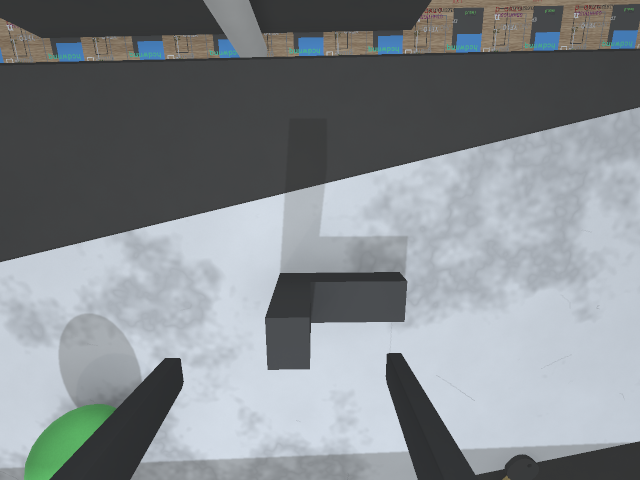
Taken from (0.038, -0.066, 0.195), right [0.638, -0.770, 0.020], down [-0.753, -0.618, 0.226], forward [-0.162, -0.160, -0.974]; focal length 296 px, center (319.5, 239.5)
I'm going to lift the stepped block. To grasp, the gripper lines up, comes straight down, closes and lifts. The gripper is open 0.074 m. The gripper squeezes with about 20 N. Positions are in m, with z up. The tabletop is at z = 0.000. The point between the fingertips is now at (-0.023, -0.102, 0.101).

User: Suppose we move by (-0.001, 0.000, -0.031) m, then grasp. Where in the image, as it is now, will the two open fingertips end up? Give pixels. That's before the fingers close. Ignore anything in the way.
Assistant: (209, 329) and (368, 325)

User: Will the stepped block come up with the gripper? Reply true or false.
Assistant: false

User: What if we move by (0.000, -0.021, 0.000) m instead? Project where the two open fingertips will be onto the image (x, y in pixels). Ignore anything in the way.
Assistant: (229, 400) and (426, 395)

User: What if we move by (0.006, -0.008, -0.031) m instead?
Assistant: (232, 328) and (391, 324)

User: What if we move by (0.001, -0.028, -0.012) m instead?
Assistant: (253, 385) and (430, 381)

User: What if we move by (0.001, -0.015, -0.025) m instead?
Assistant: (235, 351) and (398, 348)

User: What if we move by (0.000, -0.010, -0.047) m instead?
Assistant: (237, 321) and (378, 318)

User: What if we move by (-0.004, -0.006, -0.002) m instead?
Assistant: (193, 382) and (389, 377)

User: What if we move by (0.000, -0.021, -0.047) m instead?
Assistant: (254, 334) and (394, 331)

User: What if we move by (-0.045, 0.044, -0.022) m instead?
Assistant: (62, 351) and (232, 348)
